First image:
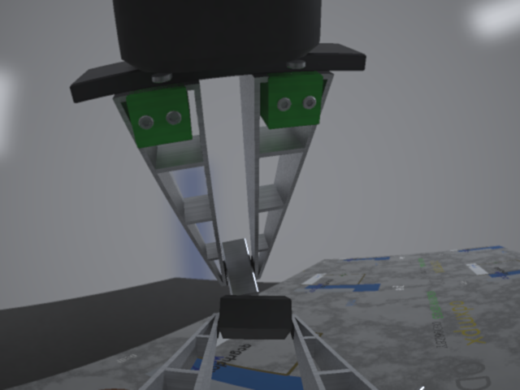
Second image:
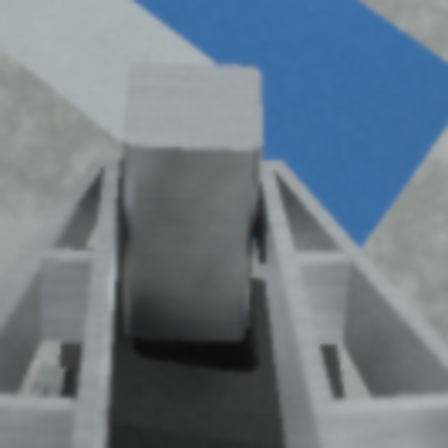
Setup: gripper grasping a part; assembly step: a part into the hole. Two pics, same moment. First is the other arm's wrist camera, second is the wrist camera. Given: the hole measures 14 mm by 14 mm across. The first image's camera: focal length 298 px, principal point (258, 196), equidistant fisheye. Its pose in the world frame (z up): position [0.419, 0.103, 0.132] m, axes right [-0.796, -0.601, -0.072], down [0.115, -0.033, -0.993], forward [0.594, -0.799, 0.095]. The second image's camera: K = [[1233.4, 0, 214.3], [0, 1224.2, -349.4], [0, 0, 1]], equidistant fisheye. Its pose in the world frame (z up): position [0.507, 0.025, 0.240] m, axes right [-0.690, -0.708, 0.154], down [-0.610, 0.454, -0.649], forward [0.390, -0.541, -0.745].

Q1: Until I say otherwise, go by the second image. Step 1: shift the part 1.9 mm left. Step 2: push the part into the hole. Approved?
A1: Not yet. That move goes the wrong way. Swing the part's tail end 12° right and 5° farther from the camera, pivoting on its tip. Shift the part 1.9 mm right. Then slide it straight in.
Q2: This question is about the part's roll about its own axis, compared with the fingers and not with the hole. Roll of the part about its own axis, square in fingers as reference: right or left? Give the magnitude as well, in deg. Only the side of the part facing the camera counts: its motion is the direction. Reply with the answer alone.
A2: left, 2°
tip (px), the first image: (245, 298)
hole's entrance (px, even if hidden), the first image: (248, 304)
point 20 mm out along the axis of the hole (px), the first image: (249, 267)
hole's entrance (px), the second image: (193, 319)
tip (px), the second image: (185, 296)
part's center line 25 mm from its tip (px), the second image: (192, 140)
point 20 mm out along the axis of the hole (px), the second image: (243, 202)
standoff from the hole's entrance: 3.3 mm
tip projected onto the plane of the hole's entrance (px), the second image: (178, 314)
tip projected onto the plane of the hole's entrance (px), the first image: (245, 304)
